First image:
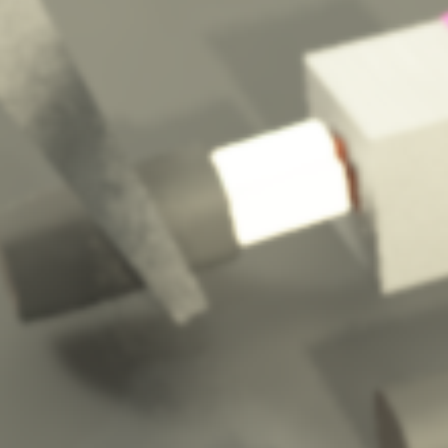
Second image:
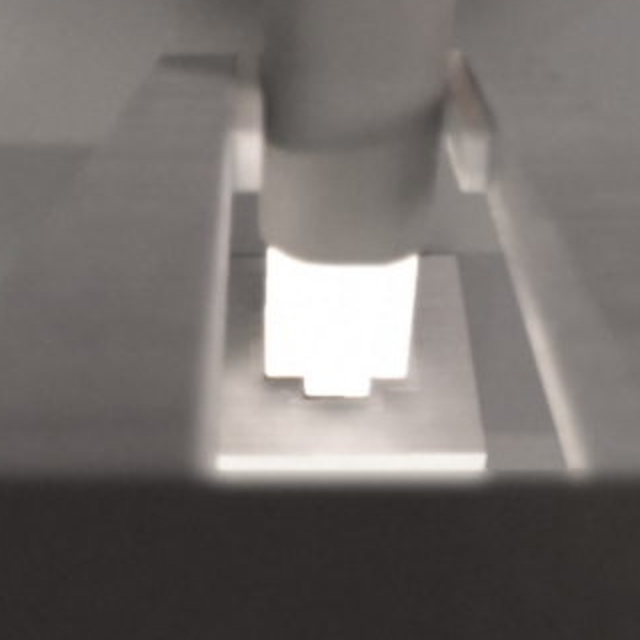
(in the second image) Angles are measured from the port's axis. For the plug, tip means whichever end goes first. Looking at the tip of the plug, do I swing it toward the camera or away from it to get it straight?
Away
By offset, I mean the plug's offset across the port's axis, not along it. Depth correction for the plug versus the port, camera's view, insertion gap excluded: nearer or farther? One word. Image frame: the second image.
farther
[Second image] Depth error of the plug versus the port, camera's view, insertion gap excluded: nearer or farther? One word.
nearer
